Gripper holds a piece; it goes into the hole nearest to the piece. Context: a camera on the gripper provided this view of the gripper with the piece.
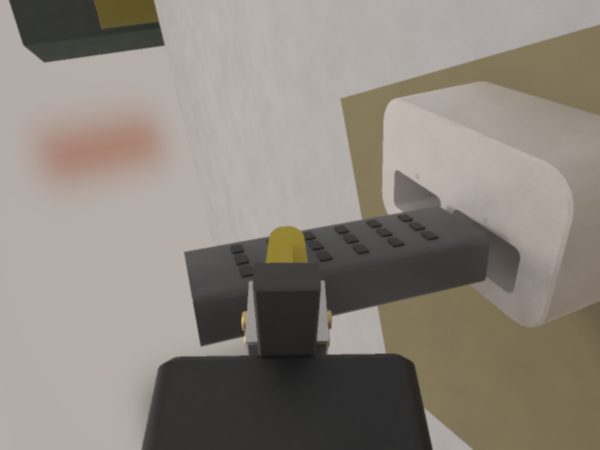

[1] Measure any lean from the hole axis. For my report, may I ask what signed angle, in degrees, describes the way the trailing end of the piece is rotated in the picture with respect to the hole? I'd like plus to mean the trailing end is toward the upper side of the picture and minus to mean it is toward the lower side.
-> +6°

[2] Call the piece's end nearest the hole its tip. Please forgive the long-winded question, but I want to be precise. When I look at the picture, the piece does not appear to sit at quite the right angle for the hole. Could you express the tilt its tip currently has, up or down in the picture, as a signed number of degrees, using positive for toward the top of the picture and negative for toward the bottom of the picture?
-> -6°

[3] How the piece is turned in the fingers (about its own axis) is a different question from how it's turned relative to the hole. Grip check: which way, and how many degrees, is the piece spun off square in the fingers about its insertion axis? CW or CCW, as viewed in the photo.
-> CCW 22°

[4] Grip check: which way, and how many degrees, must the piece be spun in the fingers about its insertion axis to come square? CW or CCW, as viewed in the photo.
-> CW 22°

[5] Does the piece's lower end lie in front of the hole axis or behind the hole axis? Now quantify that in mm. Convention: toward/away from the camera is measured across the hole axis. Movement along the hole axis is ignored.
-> 3 mm behind

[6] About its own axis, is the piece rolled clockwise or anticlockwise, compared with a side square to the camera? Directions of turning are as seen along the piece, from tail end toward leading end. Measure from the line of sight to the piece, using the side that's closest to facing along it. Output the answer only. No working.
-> clockwise

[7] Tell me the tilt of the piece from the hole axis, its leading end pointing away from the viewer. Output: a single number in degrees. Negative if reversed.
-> -2

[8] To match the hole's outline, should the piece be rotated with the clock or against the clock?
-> with

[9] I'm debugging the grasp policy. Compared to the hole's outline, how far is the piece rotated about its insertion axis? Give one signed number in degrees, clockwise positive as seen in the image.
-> -7°

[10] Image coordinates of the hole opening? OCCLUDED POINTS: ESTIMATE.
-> x=481, y=249

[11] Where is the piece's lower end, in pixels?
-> x=458, y=241

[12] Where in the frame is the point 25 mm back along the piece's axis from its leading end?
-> x=394, y=254

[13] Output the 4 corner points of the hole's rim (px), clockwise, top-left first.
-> x=453, y=206, x=521, y=251, x=512, y=296, x=448, y=247

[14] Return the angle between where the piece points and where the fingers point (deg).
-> 74

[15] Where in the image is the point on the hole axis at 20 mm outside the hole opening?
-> x=433, y=265

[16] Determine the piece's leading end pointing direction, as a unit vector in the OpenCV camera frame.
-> [0.95, -0.17, 0.25]

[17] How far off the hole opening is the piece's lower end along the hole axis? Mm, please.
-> 6 mm
